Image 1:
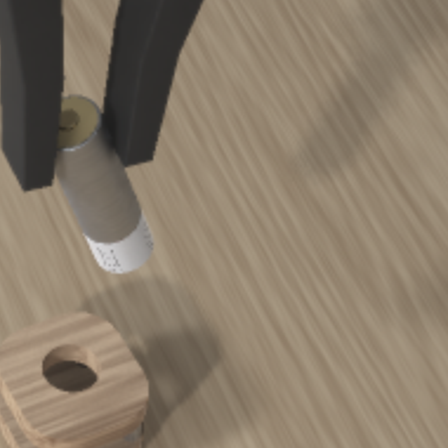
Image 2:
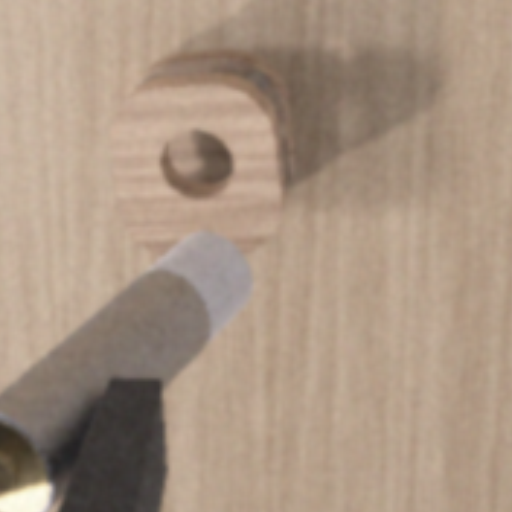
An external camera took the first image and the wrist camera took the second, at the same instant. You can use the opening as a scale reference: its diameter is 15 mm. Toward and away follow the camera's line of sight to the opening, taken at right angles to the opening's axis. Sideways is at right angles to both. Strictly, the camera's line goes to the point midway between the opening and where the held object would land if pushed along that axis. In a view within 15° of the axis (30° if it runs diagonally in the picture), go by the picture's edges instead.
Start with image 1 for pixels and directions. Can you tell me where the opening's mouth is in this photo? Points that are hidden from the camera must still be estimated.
(71, 368)
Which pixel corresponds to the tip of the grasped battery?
(124, 247)
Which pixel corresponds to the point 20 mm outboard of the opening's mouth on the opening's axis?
(75, 319)
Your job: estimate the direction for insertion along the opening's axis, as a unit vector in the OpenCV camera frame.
[-0.03, 0.58, 0.82]
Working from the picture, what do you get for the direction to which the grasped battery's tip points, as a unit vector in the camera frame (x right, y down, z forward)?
[0.29, 0.45, 0.84]
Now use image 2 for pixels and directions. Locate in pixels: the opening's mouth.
(197, 165)
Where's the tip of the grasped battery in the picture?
(214, 272)
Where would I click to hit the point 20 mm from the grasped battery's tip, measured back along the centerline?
(144, 337)
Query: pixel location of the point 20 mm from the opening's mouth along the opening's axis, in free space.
(175, 210)
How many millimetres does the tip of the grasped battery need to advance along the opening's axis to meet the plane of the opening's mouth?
42 mm
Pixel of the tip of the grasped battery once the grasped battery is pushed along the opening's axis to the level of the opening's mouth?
(253, 164)
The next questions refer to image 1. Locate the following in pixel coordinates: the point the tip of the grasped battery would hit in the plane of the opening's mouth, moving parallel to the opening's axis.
(111, 354)
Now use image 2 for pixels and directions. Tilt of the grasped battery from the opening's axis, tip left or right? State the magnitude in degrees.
right, 17.9°
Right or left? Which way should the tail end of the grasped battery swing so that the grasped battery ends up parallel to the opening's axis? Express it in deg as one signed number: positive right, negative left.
17.9
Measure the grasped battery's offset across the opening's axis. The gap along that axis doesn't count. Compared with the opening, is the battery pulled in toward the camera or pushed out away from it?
Pulled in
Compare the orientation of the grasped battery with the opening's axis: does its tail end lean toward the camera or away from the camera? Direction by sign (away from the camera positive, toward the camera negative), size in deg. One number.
8.0
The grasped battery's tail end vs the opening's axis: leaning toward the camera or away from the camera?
away
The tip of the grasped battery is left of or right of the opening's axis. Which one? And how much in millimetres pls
right, 10 mm
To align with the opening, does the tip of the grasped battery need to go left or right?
left
